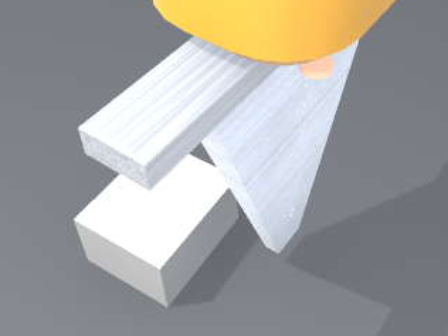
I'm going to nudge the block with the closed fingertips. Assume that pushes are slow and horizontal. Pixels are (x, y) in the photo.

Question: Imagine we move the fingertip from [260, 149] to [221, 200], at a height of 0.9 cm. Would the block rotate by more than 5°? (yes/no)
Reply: yes
